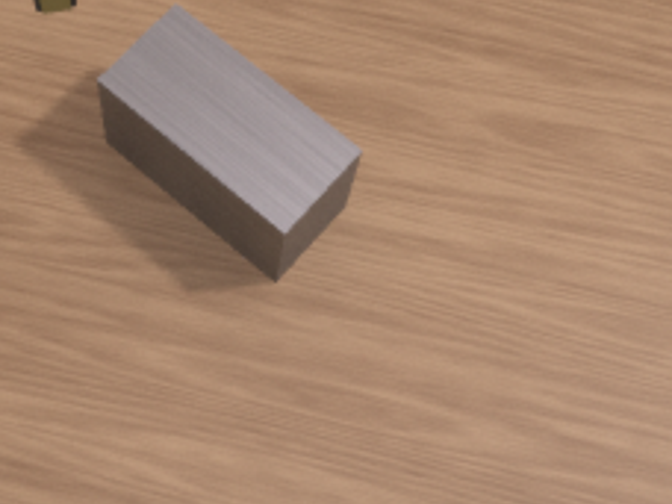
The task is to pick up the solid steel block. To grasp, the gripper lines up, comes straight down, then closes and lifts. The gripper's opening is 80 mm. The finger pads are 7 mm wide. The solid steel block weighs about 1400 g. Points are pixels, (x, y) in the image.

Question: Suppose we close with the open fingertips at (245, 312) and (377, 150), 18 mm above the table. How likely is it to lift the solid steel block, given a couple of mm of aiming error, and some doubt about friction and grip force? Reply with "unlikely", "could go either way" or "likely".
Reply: could go either way
